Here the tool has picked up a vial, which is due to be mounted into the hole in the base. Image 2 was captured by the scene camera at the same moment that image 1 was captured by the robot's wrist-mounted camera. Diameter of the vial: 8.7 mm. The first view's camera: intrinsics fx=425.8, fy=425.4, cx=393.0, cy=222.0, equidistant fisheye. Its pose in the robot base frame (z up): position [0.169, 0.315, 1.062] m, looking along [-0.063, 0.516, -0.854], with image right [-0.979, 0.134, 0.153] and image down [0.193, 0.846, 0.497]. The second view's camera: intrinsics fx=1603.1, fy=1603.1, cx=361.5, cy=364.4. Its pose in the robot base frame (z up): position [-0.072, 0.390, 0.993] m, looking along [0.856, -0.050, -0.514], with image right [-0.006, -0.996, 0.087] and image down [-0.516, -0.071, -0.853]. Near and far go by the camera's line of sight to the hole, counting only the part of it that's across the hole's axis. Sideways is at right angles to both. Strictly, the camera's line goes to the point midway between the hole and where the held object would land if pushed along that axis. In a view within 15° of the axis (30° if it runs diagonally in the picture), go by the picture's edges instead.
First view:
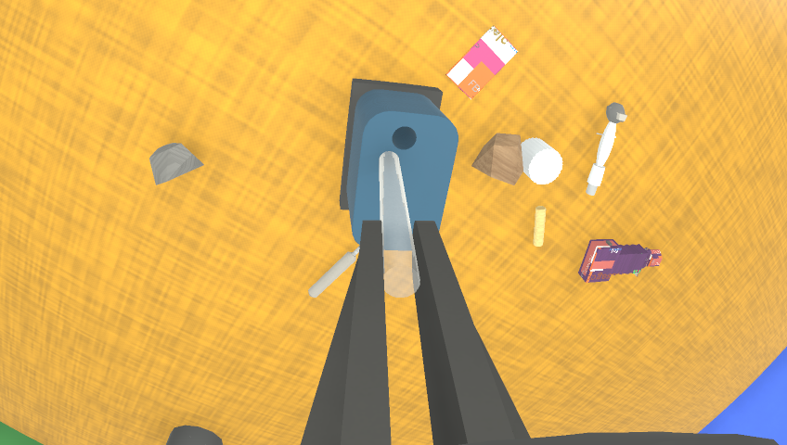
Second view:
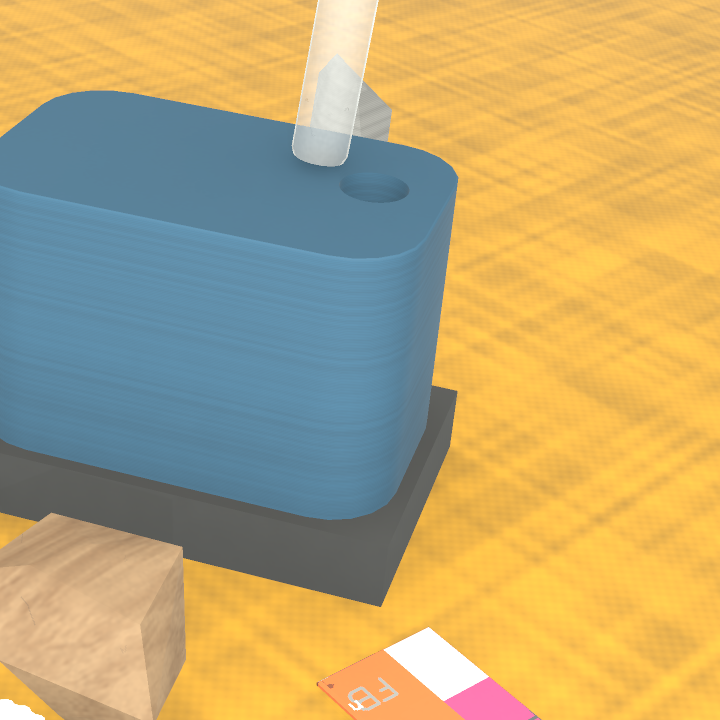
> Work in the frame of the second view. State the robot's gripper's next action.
Swing the vial's back end 6 deg left and 6 deg to the near side, pivoting on its leading end. Shift the vial 8.8 mm right and 7.6 mm to the near side. Then push it straight in.
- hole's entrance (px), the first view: (404, 138)
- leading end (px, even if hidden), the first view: (388, 160)
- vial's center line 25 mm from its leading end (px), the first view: (390, 179)
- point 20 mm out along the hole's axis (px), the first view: (413, 154)
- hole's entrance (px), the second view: (374, 187)
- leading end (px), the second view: (318, 157)
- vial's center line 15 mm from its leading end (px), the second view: (336, 62)
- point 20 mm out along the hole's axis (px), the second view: (387, 59)
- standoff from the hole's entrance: 0.7 mm
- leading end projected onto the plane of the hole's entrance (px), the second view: (318, 161)
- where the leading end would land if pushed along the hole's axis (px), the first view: (388, 159)
